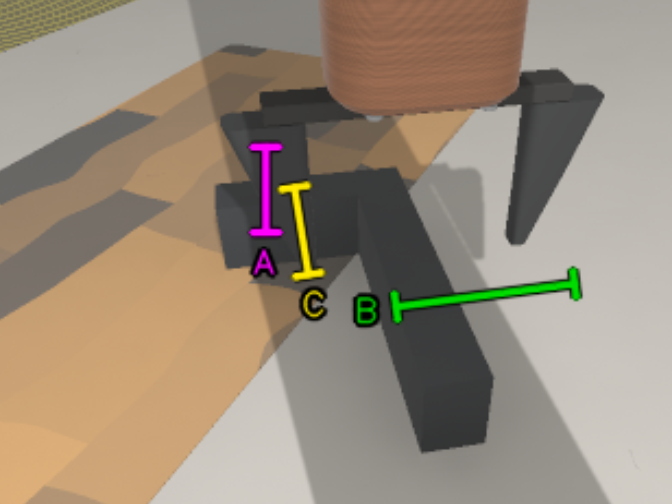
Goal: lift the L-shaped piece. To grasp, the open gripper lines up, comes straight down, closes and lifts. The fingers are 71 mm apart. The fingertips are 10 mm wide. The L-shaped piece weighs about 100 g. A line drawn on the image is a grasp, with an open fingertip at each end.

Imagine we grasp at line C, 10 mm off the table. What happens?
It's held firmly, and lifts cleanly.
